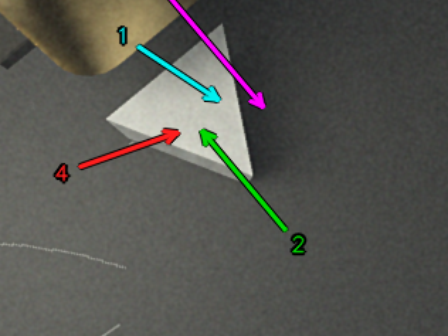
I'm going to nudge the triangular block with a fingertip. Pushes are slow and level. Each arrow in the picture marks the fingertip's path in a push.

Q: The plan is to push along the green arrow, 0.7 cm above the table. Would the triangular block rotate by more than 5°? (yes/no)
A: no
